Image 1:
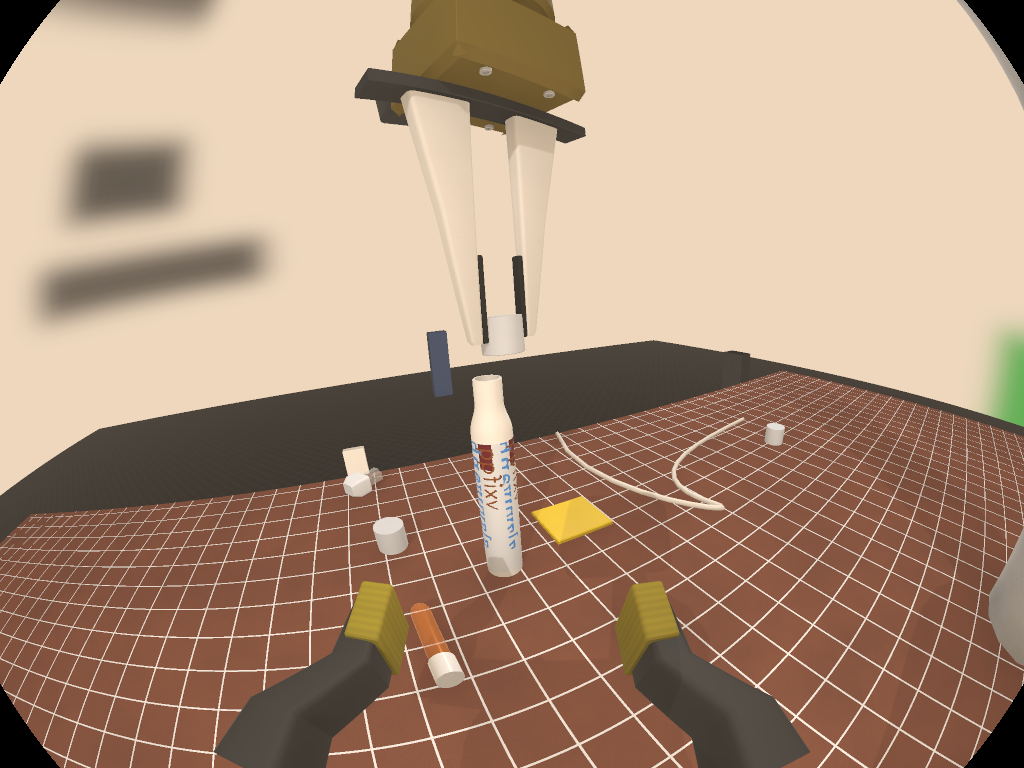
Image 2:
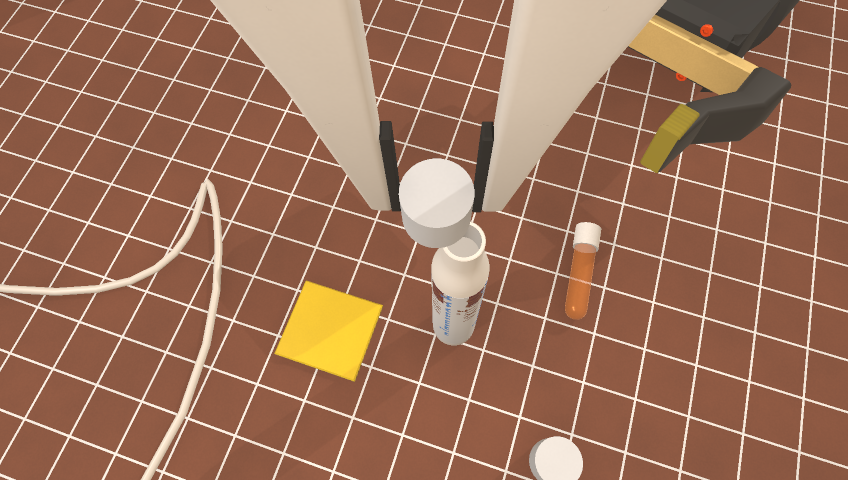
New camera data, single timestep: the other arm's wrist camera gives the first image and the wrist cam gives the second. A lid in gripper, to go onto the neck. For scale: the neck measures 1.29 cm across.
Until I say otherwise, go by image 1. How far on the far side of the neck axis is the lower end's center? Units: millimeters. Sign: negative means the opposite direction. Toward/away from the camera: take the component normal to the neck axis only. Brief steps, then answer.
Image 1: lower end at (503, 352), neck at (486, 378)
Image 2: lower end at (436, 216), neck at (463, 240)
Let g be the gap along the axis, d the offset away from image 1's camera, and s the offset to the right in image 1
s ≈ 8.2 mm
In image 1 it looks 10.4 mm out along the axis: 0.97 g + 0.22 d - 0.01 s = 10.4
In image 2 it looks 5.8 mm out along the axis: 0.38 g - 0.8 d + 0.46 s = 5.8
Solving: g = 10.3 mm, d = 2.3 mm
=> 2.3
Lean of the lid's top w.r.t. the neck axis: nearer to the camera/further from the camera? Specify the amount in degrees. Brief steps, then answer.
If it were straight, the lid would be seen about 81° from end-on
It's seen about 83° from end-on
Its top leans 83 - 81 = 2° further from the camera, so its lower end points nearer to the camera
=> Further, 2°
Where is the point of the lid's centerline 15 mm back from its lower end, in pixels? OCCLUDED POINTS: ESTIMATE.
(500, 318)
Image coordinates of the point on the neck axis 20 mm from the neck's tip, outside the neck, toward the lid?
(483, 332)
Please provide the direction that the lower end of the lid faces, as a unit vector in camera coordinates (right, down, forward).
[0.10, 0.97, 0.21]
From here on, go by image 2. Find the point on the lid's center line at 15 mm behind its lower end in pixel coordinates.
(436, 193)
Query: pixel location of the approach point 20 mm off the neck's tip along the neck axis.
(467, 211)
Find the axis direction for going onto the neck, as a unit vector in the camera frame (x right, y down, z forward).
[0.02, 0.37, 0.93]
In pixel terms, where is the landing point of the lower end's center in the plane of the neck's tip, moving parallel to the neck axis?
(436, 230)
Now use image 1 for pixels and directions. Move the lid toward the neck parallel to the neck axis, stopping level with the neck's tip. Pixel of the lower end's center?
(505, 375)
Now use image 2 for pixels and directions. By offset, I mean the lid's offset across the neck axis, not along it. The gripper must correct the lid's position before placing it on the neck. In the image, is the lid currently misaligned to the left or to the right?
To the left
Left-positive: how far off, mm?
8.1 mm
